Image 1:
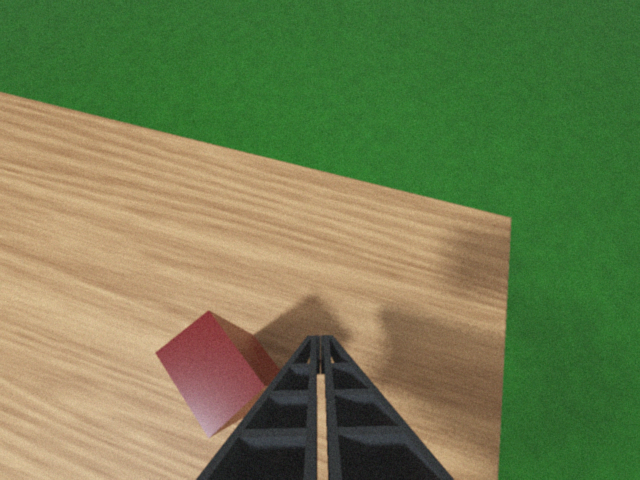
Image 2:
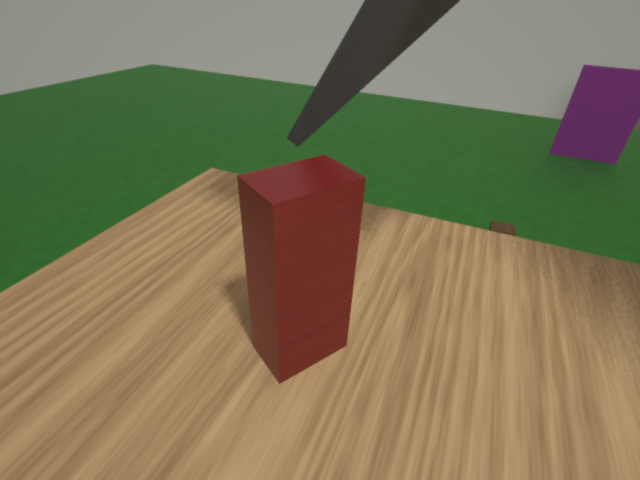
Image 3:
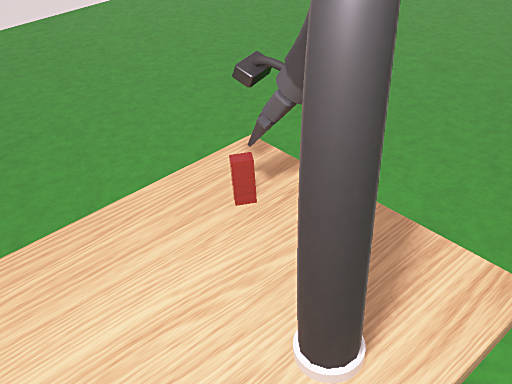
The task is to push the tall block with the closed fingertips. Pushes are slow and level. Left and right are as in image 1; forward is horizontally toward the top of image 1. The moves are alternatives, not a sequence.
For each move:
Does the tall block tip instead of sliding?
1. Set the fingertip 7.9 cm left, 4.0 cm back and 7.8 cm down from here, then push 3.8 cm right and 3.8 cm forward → No
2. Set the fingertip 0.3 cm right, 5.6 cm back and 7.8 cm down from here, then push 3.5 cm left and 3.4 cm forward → No
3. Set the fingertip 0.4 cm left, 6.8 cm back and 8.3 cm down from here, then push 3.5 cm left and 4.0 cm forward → No
